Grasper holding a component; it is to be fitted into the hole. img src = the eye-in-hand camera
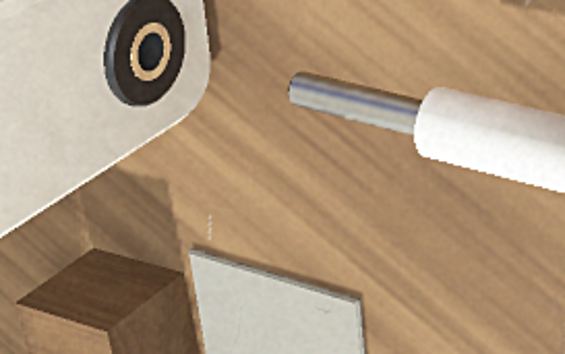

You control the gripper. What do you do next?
It's lined up and straight, so guide it straight in.

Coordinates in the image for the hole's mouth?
(150, 51)

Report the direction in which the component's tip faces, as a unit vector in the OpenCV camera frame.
[-0.86, -0.24, 0.45]

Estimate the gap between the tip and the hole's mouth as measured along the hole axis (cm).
2.11

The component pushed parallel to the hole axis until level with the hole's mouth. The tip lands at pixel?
(150, 51)

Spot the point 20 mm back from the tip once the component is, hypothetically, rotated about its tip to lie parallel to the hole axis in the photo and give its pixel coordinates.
(449, 125)

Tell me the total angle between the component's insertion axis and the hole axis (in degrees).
0.0
